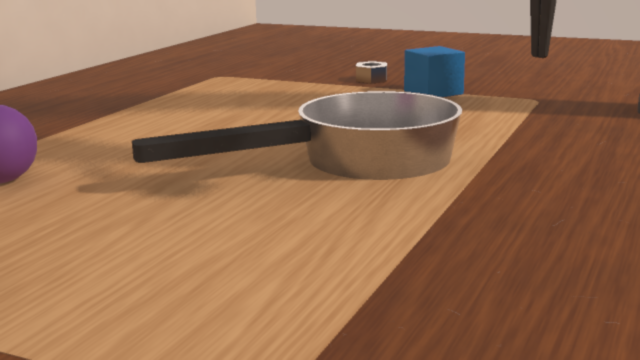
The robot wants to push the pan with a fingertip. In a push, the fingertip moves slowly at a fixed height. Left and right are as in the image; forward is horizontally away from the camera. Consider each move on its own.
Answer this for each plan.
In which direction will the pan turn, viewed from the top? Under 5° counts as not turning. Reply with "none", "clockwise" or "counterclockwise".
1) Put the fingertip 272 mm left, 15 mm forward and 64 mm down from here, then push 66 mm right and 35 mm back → counterclockwise
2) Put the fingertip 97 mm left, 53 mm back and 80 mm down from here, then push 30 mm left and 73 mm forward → none
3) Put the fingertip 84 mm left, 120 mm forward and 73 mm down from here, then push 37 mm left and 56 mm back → none
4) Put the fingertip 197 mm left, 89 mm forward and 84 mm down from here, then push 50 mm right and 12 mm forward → clockwise
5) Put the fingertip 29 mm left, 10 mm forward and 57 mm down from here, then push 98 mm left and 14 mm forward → clockwise
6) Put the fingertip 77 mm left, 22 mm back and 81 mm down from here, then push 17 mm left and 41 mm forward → counterclockwise
